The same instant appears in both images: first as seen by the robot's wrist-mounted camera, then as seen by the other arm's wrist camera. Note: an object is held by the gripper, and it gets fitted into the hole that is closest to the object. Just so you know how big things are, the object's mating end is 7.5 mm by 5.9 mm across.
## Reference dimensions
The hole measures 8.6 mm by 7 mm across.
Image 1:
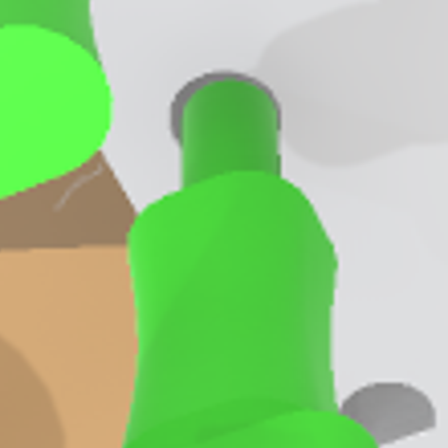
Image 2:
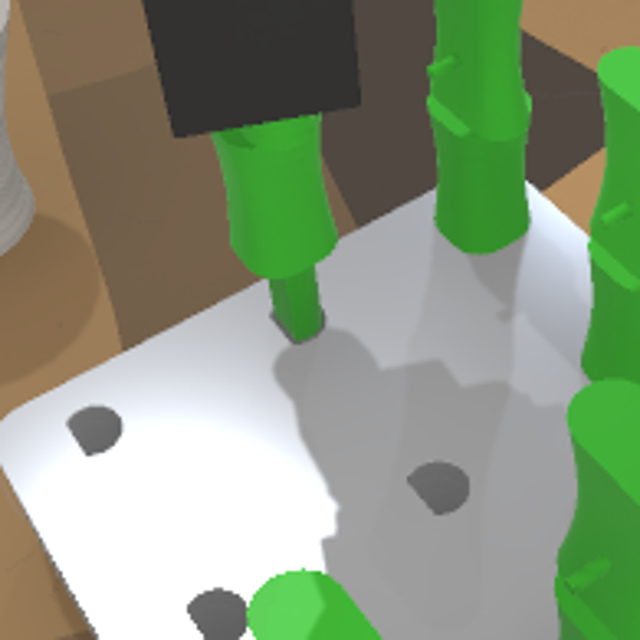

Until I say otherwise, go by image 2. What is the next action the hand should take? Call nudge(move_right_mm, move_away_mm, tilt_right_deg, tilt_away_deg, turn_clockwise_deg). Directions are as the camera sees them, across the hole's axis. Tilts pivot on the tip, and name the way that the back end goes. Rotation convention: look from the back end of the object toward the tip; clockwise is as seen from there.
nudge(-0.2, 0.4, 0, 1, 0)
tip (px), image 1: (229, 118)
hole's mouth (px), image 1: (224, 119)
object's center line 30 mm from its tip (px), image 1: (235, 359)
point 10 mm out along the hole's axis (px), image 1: (224, 191)
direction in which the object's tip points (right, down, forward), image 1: [-0.02, -0.58, 0.81]
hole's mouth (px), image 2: (296, 321)
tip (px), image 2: (297, 322)
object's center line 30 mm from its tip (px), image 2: (273, 178)
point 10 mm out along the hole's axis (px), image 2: (288, 276)
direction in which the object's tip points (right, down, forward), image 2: [0.07, 0.72, 0.69]
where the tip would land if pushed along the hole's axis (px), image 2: (298, 322)
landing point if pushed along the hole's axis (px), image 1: (229, 117)
